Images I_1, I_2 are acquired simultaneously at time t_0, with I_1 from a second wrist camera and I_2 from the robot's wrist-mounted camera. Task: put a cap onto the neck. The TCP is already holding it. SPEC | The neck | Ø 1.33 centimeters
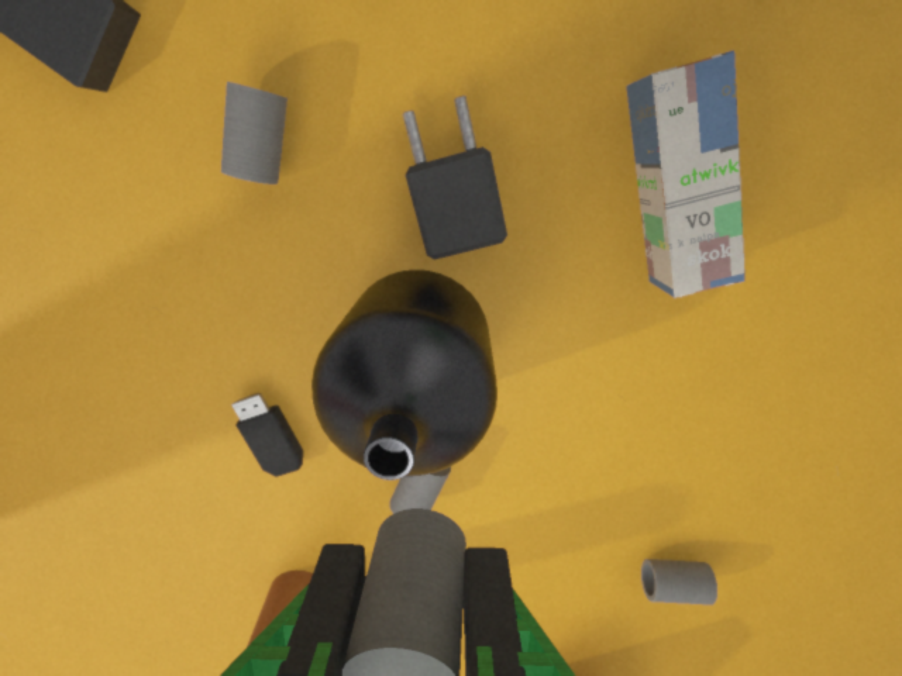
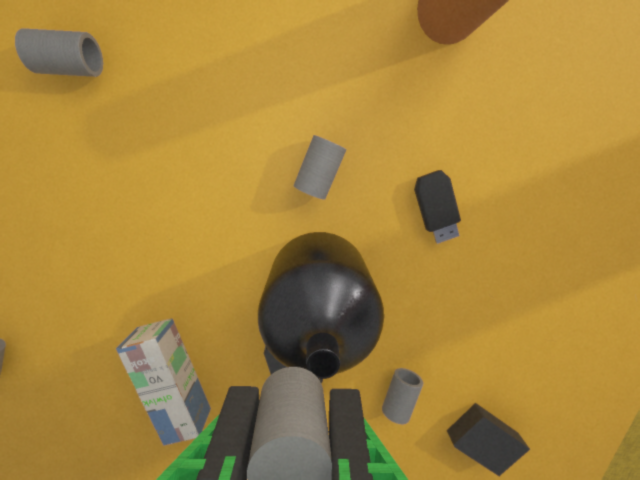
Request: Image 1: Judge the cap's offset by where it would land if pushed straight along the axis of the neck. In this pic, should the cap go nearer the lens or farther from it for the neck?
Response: Nearer

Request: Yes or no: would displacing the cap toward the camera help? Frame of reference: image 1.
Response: Yes

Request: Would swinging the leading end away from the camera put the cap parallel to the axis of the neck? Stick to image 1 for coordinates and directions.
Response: yes

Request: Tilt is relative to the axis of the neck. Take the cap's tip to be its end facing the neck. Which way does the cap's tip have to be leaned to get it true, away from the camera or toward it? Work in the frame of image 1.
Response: Away
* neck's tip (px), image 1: [388, 459]
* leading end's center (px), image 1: [421, 540]
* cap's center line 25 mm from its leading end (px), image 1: [404, 656]
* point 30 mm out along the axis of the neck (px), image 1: [367, 544]
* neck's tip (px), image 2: [323, 364]
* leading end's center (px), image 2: [292, 395]
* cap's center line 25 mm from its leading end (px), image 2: [290, 457]
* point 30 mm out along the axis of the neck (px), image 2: [326, 425]
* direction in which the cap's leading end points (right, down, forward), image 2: [-0.06, -0.19, 0.98]
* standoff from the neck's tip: 23.1 mm
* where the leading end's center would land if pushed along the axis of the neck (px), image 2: [295, 353]
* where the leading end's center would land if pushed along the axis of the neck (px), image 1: [428, 476]
